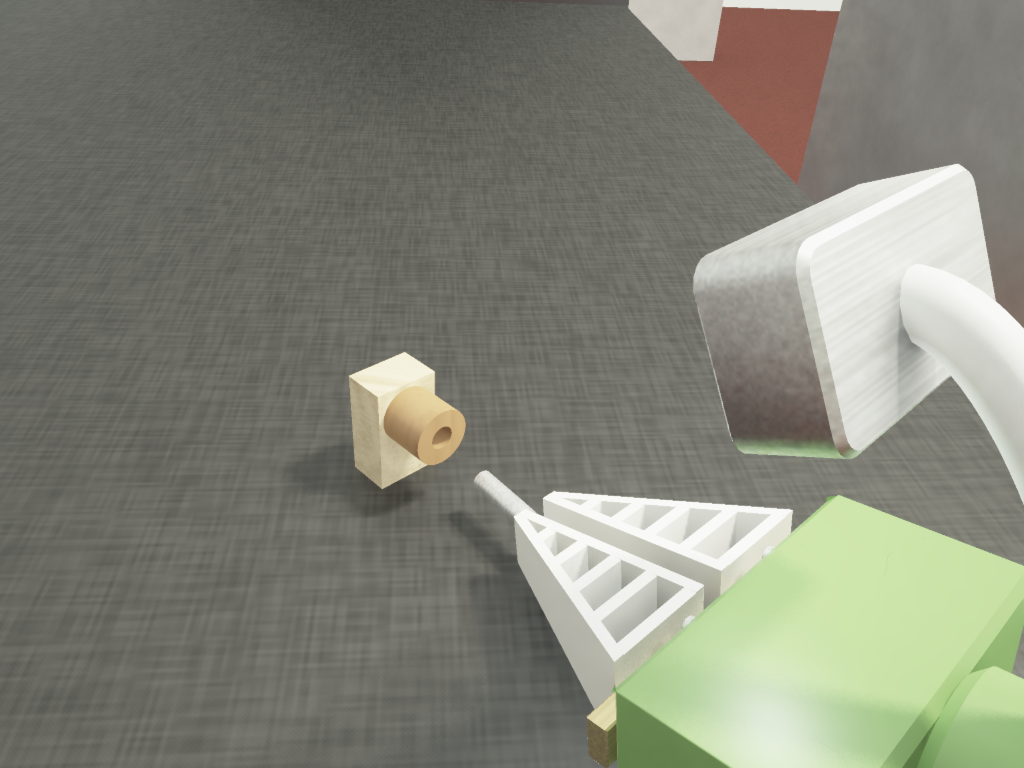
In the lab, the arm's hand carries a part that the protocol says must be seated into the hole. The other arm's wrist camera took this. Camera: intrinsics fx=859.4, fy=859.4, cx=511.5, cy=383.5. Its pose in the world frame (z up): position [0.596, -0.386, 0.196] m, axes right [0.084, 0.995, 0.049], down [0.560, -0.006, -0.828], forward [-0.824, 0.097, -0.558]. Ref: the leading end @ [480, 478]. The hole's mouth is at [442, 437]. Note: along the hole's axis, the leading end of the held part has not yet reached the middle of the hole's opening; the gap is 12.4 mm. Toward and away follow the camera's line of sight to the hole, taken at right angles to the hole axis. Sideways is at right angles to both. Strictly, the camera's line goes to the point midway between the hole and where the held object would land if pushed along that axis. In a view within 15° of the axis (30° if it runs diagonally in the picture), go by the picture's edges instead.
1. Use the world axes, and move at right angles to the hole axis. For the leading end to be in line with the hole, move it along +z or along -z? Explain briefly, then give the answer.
Move toward the bottom of the picture ≈ -3.3 mm, along [0.49, -0.60, -0.64]
Move to the far side ≈ -13.5 mm, along [-0.40, 0.49, -0.77]
z: -3.3 × -0.64 + -13.5 × -0.77 = 12.5 mm
So: +z
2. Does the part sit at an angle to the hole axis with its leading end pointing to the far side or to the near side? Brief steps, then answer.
If it were straight, the part would be seen about 57° from end-on
It's seen about 52° from end-on
Its tail end leans 57 - 52 = 5° to the near side, so its leading end points to the far side
So: Far side
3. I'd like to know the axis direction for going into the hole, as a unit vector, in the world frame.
[-0.78, -0.63, 0.00]
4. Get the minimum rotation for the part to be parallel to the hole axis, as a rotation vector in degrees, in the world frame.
[-1, 1, 6]
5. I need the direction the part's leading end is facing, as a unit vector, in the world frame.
[-0.84, -0.55, -0.02]
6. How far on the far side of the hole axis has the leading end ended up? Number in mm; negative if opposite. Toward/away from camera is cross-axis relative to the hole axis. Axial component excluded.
13.5
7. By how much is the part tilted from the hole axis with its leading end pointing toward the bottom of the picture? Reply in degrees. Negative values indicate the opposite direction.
-4
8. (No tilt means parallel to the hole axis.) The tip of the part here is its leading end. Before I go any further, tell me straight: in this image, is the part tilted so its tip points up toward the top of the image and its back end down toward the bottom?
Yes
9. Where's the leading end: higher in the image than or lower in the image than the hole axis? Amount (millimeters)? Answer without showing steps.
Lower, 3.3 mm
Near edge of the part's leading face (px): [476, 475]
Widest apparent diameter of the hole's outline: 26 px
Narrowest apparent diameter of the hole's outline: 15 px
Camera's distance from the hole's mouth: 27.7 cm
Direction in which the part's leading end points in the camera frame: [-0.61, -0.45, 0.65]
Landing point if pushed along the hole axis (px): [455, 460]
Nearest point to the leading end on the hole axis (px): [467, 456]
